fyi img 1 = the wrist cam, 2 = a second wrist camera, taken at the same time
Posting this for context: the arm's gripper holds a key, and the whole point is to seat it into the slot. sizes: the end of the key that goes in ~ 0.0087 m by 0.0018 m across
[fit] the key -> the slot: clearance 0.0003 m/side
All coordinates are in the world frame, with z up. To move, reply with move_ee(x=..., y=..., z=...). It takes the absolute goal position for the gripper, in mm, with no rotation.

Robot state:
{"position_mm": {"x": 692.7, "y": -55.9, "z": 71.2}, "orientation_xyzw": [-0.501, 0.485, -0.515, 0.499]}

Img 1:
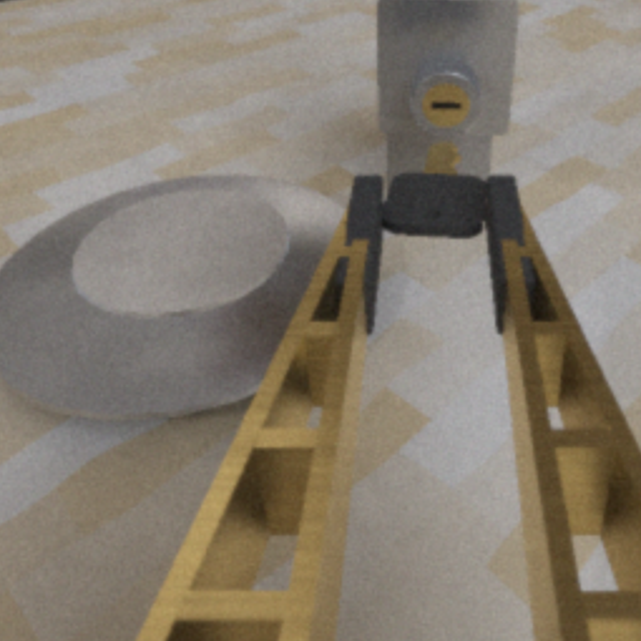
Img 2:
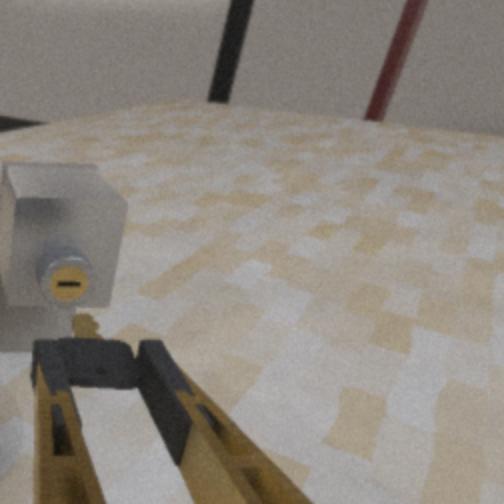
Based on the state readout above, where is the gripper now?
{"x": 692.7, "y": -55.9, "z": 71.2}
